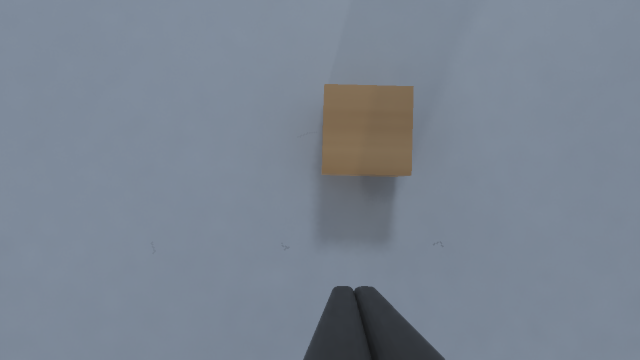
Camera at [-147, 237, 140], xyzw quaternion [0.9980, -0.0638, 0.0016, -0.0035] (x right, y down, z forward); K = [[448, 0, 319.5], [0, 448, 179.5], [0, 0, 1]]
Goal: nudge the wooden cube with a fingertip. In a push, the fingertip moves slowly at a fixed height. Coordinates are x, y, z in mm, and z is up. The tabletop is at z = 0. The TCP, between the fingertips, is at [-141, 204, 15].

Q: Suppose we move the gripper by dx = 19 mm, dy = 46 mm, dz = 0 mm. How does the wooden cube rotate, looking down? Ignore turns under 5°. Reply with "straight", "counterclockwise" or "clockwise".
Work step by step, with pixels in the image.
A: The push goes from [353, 298] to [398, 127].
In the image, it goes mostly up.
The center of mass is at [363, 134].
The push's line passes right of the center of mass.
Pushing up, right of the center of mass, turns it counterclockwise.
Answer: counterclockwise
